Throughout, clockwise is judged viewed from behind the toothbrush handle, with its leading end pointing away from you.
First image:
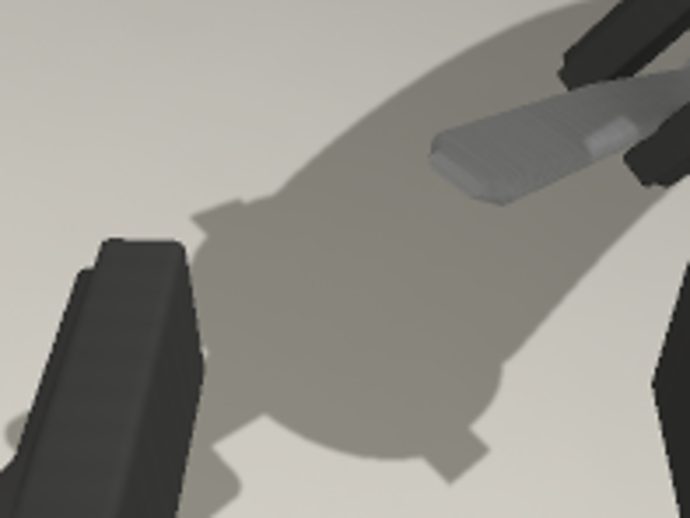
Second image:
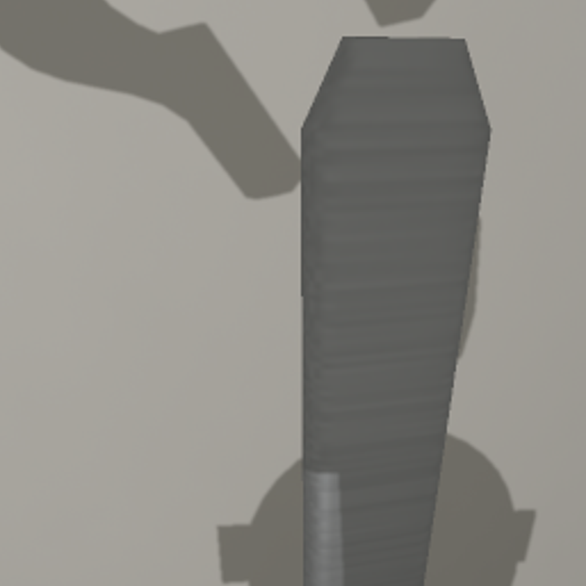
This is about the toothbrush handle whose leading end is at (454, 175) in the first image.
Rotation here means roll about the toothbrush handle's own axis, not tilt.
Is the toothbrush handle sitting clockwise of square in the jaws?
yes
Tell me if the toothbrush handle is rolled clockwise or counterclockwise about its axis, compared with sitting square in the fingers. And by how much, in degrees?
19° clockwise
